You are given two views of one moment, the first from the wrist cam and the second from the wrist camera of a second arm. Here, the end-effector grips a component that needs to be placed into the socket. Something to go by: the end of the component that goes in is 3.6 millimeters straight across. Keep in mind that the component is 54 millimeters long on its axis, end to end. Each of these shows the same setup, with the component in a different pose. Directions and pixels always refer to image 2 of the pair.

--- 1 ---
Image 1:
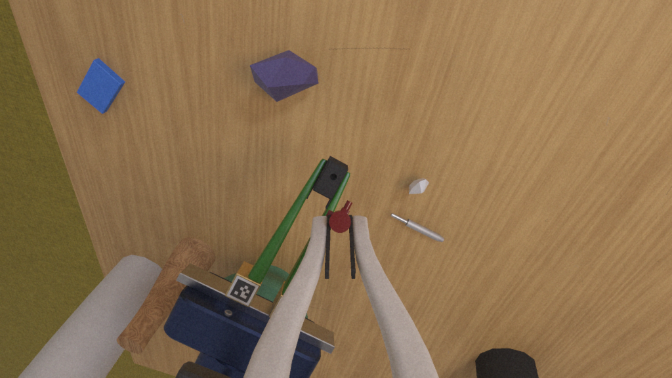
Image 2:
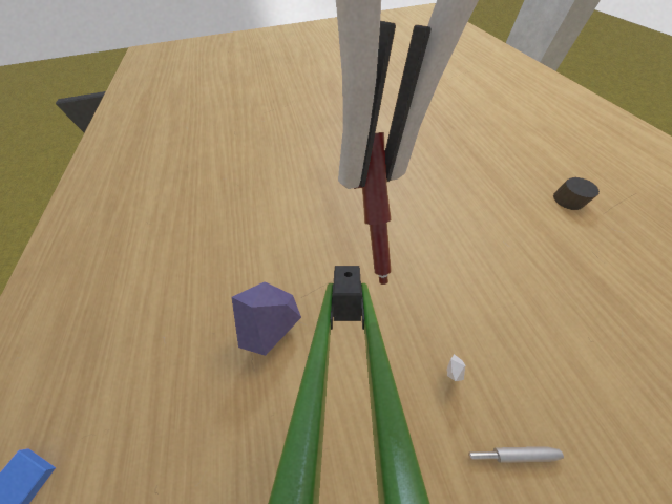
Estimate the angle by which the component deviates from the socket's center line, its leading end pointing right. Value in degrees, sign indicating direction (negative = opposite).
9
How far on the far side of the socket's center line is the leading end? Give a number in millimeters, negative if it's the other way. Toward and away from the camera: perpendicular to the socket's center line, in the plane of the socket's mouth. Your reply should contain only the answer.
-16.7
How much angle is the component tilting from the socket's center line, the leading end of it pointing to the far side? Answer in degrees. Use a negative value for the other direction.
-14
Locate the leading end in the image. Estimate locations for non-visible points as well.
x=383, y=282
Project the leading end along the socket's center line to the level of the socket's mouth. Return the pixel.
x=381, y=301

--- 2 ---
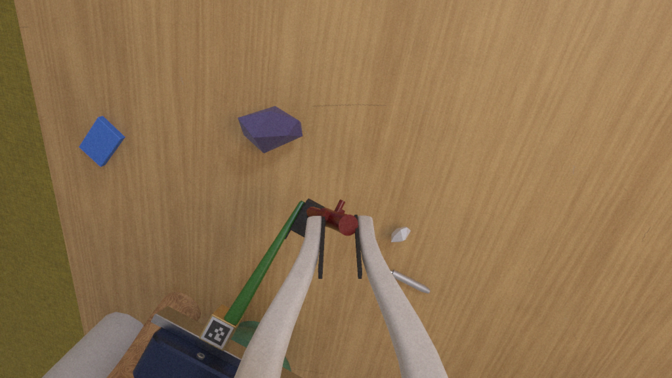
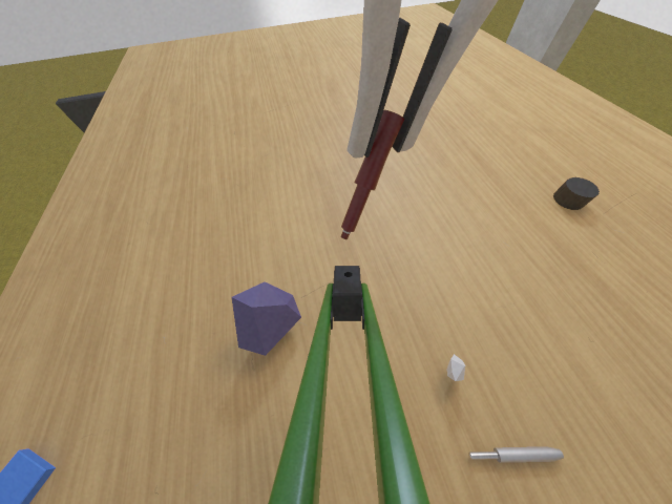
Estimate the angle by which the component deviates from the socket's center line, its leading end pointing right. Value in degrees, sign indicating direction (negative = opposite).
-21
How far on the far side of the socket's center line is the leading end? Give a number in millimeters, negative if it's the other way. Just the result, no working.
5.3
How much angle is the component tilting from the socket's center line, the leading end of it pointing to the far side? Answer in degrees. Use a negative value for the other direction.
-11
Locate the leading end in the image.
x=344, y=238
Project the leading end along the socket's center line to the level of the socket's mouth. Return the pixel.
x=344, y=267
